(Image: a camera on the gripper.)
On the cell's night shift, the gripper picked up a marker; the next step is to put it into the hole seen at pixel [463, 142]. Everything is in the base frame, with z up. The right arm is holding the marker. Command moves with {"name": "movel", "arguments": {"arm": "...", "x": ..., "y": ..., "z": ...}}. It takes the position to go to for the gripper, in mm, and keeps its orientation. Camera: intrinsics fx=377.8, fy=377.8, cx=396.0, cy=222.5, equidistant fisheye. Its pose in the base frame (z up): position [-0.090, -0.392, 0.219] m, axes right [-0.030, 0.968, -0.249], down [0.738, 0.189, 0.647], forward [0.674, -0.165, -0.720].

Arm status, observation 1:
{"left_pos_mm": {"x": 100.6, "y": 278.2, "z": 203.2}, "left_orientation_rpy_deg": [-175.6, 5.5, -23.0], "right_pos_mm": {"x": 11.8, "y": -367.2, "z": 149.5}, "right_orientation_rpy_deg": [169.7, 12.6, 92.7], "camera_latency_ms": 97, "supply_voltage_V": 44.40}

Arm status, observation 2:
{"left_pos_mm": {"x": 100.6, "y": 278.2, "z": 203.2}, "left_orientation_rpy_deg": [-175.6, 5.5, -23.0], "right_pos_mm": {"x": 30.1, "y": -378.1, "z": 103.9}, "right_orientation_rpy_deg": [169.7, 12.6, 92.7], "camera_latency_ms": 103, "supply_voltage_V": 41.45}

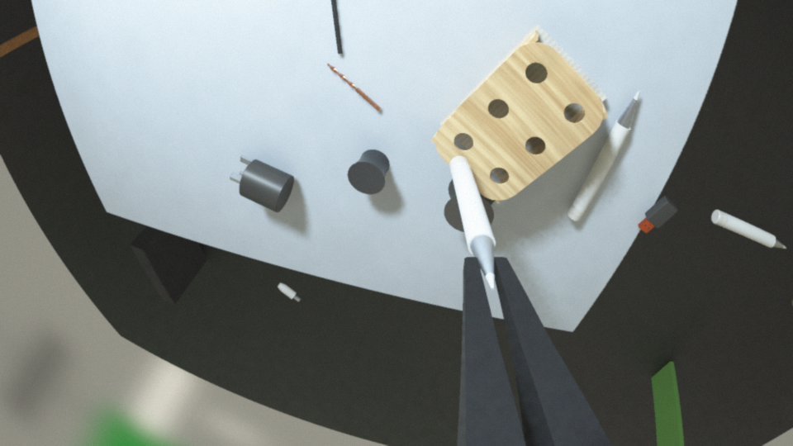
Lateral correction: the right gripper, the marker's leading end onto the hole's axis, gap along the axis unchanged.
{"name": "movel", "arguments": {"arm": "right", "x": 17.3, "y": -378.6, "z": 102.9}}
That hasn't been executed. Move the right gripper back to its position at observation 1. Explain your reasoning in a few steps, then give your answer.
Now at {"x": 30.1, "y": -378.1, "z": 103.9}
Move by {"x": -18.3, "y": 10.9, "z": 45.6}
x: 30.1 - 18.3 = 11.8
y: -378.1 + 10.9 = -367.2
z: 103.9 + 45.6 = 149.5
Final answer: {"name": "movel", "arguments": {"arm": "right", "x": 11.8, "y": -367.2, "z": 149.5}}
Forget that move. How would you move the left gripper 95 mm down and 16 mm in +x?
{"name": "movel", "arguments": {"arm": "left", "x": 116.6, "y": 278.2, "z": 108.2}}
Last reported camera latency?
103 ms
